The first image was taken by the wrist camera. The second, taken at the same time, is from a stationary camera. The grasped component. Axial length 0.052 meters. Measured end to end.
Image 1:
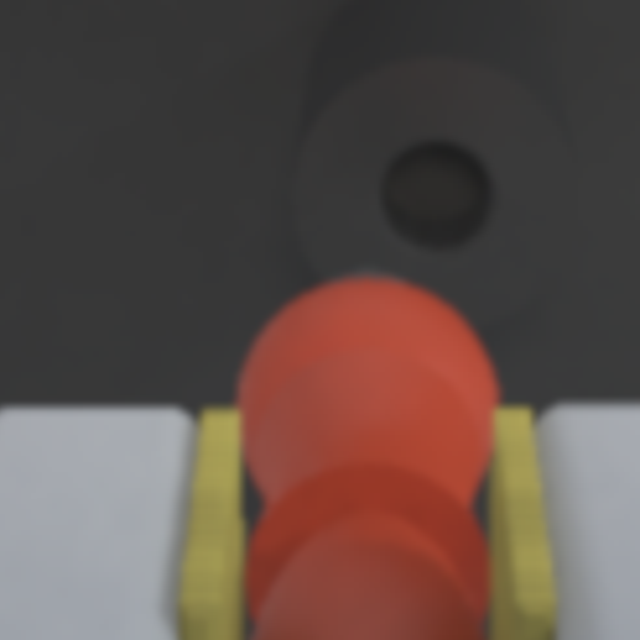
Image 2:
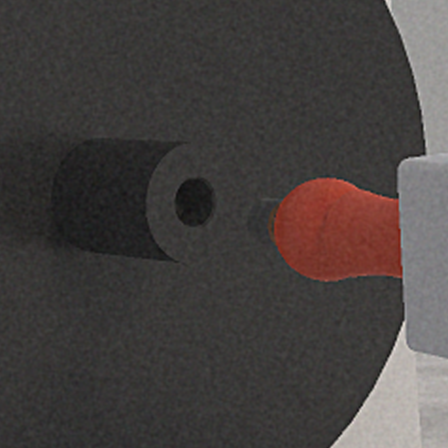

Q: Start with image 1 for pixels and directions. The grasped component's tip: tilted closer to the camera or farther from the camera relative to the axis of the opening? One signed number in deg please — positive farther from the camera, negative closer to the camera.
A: -1
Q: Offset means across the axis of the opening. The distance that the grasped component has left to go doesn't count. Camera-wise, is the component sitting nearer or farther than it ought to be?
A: farther
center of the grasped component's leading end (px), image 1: [366, 325]
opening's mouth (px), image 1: [435, 198]
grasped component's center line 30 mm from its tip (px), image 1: [368, 591]
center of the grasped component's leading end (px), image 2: [264, 221]
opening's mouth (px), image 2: [195, 202]
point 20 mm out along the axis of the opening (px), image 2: [296, 210]
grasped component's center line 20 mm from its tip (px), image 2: [379, 235]
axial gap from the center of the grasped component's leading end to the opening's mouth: 18.2 mm
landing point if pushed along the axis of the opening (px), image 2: [173, 214]
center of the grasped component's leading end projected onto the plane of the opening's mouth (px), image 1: [370, 215]
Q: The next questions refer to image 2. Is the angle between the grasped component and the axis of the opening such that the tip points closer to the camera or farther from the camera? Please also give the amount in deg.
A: closer, 1 degree
